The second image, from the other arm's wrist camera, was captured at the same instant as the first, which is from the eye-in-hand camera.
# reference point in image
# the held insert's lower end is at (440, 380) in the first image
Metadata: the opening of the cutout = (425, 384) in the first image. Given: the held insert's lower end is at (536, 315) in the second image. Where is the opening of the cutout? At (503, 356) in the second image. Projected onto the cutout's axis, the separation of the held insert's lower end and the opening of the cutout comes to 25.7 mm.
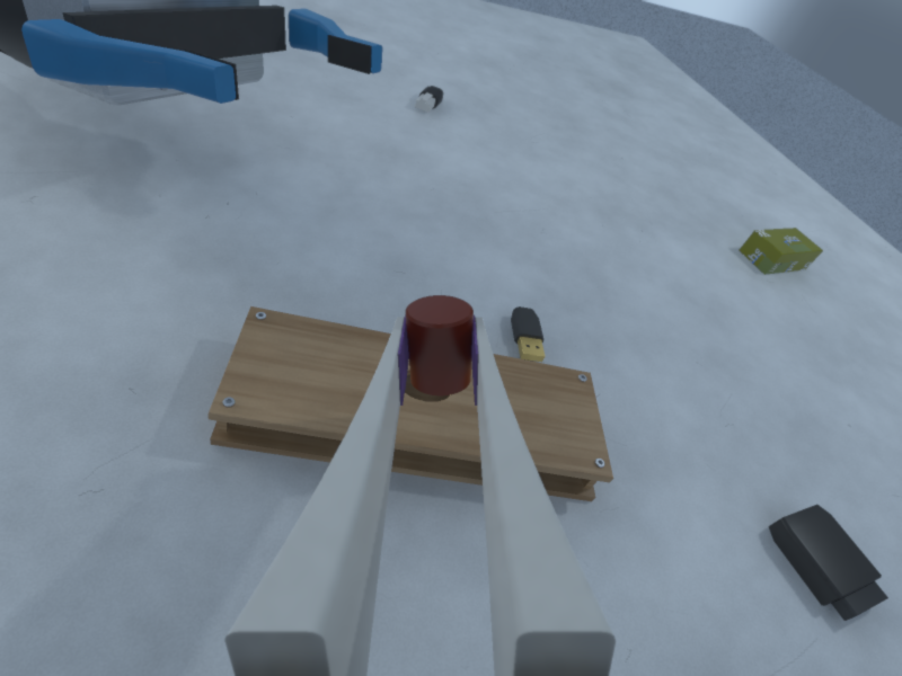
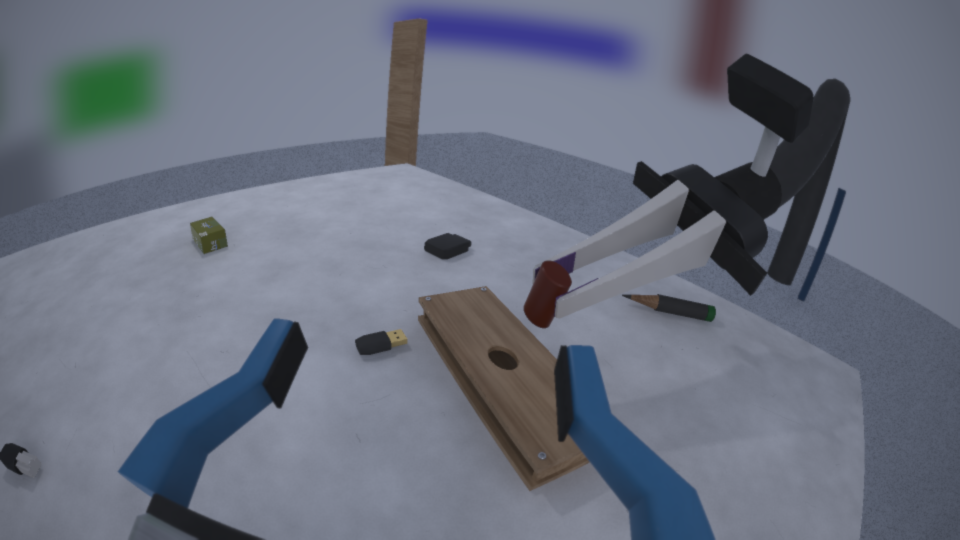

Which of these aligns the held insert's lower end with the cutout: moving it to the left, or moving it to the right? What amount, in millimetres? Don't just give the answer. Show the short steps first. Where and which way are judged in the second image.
Bottom at (536, 315), cutout at (503, 356)
Gap along the axis ≈ 25.7 mm
Pushed straight in, it lands at (529, 349)
Its miss has a component of 23.6 px to the right
Scale that way ≈ 1.64 px/mm
Offset = 23.6 / 1.64 = 14.4 mm
Answer: 14.4 mm left

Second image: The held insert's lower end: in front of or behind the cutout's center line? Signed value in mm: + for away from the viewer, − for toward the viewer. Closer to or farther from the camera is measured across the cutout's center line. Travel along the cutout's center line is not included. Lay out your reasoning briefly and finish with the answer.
The second image: bottom at (536, 315), cutout at (503, 356)
The first image: bottom at (440, 380), cutout at (425, 384)
Let g be the gap along the axis, d the offset away from the second image's camera, and s the offset to the right in the second image
s ≈ 14.3 mm
In the second image it looks 27.1 mm out along the axis: 0.77 g + 0.64 d - 0.03 s = 27.1
In the first image it looks 4.6 mm across the axis (right is positive): 0.9 d - 0.43 s = 4.6
Solving: g = 25.8 mm, d = 11.9 mm
Answer: 11.9

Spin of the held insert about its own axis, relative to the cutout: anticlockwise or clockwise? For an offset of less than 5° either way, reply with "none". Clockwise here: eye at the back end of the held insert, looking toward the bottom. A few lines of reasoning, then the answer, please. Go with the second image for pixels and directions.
Across its bottom, its midline runs from (528, 303) to (545, 327)
Matched to the cutout, that would run from (528, 303) to (544, 327)
So it's rolled about 1° anticlockwise
Answer: none

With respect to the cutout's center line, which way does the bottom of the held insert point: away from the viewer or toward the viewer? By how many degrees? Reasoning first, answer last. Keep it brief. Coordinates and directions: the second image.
Bottom at (536, 315)
30 mm back along its center line: (554, 278)
If it were straight, that would be at (546, 270)
The difference has a component of 5.1 px toward the viewer
At about 0.83 px/mm, that's 5.1 / 0.83 = 6.1 mm
Its back end leans asin(6.1 / 30) = 12° that way, so its bottom points away from the viewer
Answer: 12° away

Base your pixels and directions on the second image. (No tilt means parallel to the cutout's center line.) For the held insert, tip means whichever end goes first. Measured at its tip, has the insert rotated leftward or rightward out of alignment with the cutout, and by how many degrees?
Leftward, 10°
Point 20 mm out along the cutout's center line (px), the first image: (437, 352)
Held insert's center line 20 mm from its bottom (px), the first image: (439, 341)
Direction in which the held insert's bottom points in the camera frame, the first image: [0.00, 0.70, 0.72]
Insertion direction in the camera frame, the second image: [-0.11, 0.88, 0.46]
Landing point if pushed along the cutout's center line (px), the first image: (424, 421)

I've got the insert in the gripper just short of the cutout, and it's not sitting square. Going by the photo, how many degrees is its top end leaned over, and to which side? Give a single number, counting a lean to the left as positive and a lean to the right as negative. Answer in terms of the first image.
15°

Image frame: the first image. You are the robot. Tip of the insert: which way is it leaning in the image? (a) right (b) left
a
